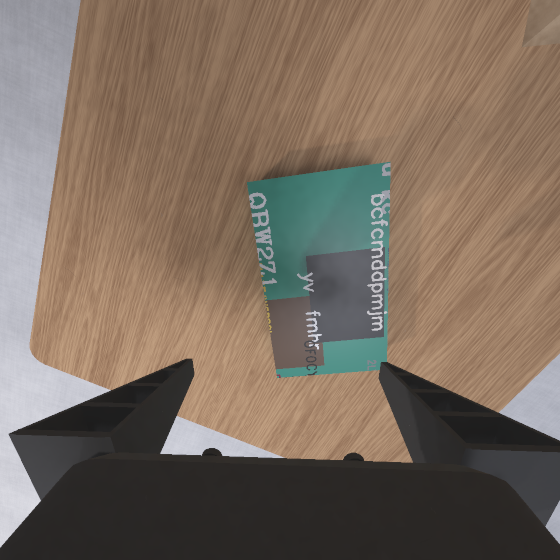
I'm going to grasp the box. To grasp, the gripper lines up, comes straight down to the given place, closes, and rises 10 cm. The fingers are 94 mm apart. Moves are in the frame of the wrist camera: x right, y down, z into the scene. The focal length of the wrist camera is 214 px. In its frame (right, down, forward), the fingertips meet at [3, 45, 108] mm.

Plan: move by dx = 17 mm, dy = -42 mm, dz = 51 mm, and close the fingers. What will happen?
A finger hits the box on the way in.

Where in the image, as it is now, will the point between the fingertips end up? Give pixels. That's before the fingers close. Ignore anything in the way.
[307, 283]

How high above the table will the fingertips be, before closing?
13 mm

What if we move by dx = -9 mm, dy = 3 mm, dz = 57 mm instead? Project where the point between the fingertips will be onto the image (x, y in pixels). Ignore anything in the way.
[271, 341]

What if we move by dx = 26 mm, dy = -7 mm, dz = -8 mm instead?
[341, 360]

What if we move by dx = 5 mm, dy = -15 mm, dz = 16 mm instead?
[292, 331]

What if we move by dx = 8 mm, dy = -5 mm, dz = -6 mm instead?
[301, 363]
